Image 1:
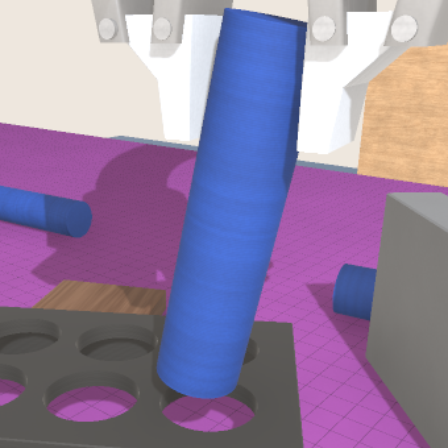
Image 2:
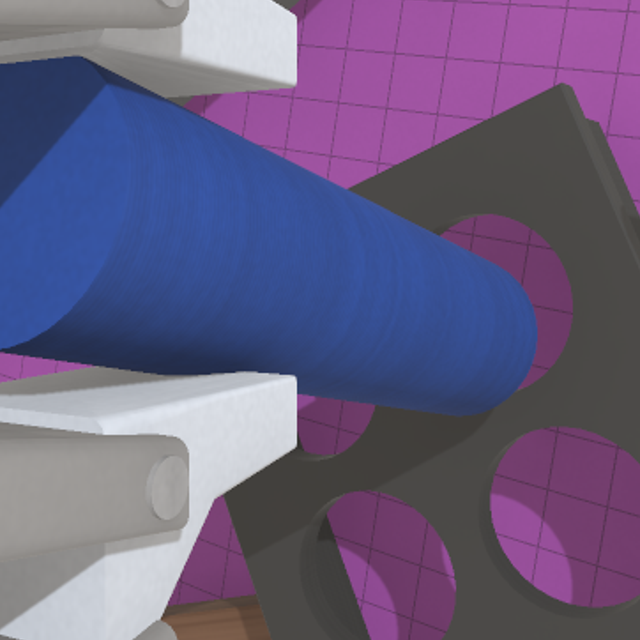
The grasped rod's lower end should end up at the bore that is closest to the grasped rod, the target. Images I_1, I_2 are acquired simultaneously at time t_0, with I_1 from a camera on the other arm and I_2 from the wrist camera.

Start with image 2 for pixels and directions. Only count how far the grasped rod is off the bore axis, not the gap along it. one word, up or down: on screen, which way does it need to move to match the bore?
up

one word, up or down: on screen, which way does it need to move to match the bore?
up

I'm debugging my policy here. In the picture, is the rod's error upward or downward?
Downward

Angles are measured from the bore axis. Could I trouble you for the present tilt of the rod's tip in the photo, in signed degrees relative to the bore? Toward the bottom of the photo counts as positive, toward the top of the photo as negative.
+11°

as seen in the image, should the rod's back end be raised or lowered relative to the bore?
it should be lowered.

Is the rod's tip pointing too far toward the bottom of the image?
Yes

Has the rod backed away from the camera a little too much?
Yes

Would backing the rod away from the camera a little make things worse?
Yes
